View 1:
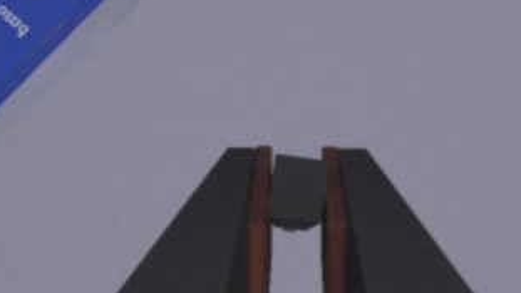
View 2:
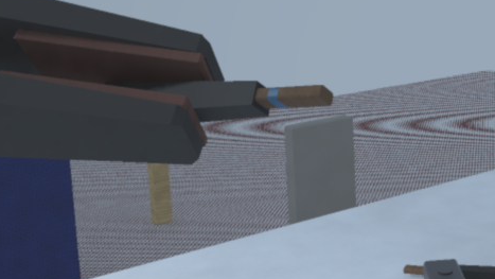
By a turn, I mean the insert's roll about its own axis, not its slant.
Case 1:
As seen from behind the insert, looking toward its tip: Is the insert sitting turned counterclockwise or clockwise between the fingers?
clockwise

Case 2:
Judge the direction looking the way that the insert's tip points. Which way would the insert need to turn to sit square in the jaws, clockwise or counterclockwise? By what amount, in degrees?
counterclockwise, 7°

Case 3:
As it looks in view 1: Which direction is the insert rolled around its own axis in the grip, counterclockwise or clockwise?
clockwise
